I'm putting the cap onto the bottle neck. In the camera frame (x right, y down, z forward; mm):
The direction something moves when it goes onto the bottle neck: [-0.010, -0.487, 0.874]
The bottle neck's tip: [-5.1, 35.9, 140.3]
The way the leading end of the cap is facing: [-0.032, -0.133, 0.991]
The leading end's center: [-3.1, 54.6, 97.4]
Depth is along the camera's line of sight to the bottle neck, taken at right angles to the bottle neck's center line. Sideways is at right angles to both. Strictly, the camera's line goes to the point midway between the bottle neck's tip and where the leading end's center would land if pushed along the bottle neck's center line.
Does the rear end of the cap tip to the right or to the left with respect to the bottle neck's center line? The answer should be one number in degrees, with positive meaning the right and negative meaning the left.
1
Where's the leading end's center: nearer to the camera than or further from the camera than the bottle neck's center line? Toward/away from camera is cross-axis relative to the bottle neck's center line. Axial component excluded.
Nearer
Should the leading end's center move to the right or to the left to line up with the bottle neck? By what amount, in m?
Left, 0.001 m
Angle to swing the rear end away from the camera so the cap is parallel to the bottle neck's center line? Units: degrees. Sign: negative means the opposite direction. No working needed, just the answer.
21
